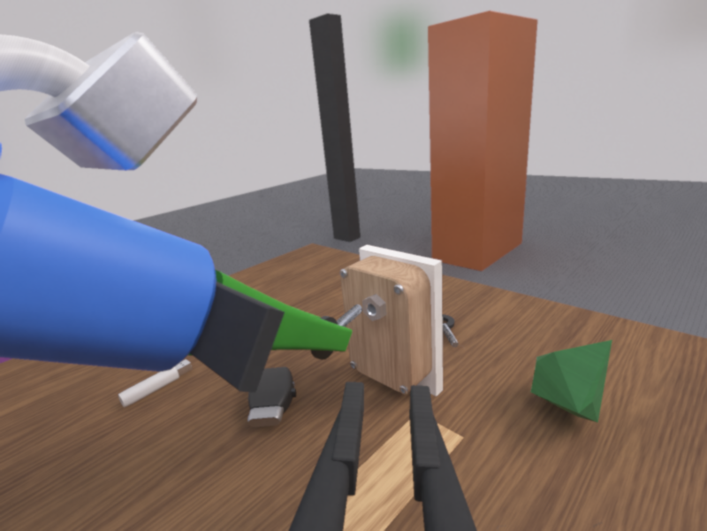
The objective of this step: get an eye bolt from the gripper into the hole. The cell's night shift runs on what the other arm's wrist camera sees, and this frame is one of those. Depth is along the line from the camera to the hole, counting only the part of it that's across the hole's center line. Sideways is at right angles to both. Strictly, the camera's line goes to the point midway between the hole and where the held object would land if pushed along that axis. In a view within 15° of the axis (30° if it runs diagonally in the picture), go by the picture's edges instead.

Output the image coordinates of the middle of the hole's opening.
(371, 309)
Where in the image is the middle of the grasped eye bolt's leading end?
(358, 308)
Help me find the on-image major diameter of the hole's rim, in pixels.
11 px
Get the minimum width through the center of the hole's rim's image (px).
7 px
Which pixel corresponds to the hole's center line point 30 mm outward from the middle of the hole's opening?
(336, 330)
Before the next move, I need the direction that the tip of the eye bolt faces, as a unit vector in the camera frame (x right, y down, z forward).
[0.50, -0.33, 0.80]
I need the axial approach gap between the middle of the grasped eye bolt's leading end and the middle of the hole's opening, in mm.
8.7 mm
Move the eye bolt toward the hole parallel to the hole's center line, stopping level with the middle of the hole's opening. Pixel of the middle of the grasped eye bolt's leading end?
(367, 303)
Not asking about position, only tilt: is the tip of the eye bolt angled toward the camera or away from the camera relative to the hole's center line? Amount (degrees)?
away, 13°
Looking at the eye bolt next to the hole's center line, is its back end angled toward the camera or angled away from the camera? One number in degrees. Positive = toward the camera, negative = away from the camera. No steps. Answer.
+13
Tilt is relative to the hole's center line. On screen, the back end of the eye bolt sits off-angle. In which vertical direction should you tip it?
Up
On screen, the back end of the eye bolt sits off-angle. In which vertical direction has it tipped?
Down
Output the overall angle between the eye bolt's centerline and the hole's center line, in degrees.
14°
